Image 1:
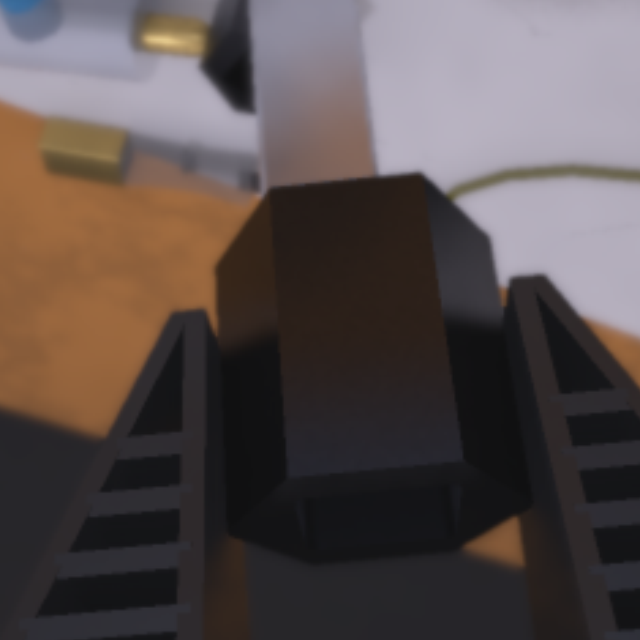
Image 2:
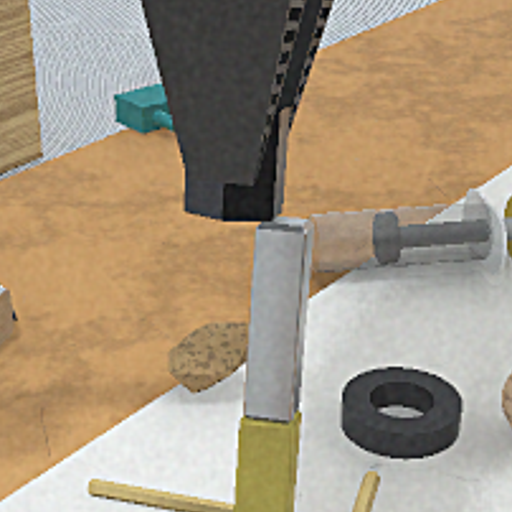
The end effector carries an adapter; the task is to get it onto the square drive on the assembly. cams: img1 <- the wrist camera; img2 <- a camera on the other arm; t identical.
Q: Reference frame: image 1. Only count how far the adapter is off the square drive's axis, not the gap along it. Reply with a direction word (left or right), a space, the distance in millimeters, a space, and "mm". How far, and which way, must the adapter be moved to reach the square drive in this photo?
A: left 2.5 mm
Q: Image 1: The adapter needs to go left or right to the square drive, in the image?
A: Left
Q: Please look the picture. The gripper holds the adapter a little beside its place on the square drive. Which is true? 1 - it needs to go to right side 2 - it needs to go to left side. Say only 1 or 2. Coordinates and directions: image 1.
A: 2
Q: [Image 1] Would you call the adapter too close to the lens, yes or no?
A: Yes
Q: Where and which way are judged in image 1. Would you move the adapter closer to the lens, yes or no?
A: No
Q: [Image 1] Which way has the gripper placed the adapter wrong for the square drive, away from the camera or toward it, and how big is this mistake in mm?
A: Toward the camera, 13.7 mm.
